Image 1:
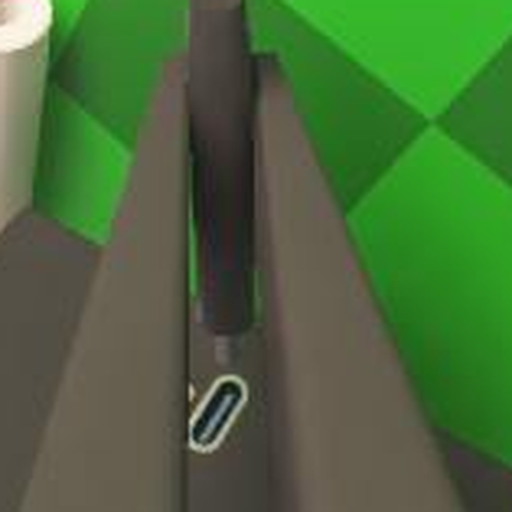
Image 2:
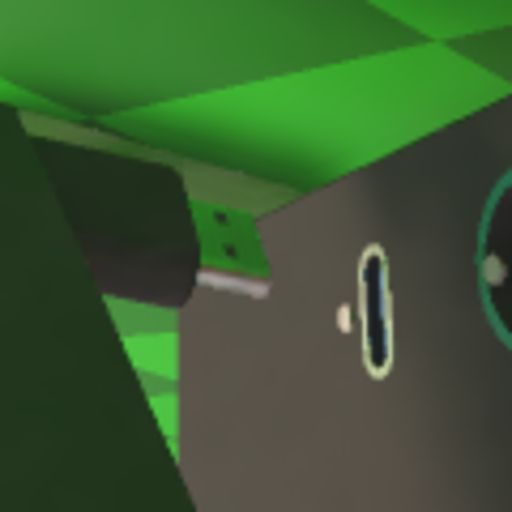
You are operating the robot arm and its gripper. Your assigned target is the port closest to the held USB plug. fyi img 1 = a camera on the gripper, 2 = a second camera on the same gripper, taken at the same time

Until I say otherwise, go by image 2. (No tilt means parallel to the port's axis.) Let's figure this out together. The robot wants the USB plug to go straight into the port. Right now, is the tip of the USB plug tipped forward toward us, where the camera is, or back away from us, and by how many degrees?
Forward toward us, 2 degrees.
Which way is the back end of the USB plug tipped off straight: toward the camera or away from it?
The back end is tipped away from the camera.
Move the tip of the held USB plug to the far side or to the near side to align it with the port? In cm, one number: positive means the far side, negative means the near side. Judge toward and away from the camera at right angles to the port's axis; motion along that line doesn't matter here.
-0.07
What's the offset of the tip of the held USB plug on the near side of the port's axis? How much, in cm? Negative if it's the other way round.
-0.07
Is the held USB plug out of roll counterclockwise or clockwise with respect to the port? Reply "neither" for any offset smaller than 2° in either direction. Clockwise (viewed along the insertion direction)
counterclockwise
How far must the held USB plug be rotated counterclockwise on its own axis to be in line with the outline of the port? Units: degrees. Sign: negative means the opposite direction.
-33
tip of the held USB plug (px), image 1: (227, 335)
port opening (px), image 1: (216, 412)
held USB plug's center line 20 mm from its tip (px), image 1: (223, 202)
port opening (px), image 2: (376, 310)
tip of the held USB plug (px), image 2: (258, 254)
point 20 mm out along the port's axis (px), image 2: (149, 265)
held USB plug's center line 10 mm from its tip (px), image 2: (143, 229)
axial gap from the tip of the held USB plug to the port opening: 1.04 cm
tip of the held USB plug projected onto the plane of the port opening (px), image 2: (373, 277)
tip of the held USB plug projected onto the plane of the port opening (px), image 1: (227, 394)
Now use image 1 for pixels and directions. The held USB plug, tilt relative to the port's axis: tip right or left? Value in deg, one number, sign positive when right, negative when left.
1
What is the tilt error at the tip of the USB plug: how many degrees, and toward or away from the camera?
2° toward the camera
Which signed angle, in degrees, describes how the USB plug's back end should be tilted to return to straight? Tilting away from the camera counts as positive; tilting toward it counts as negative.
-2°
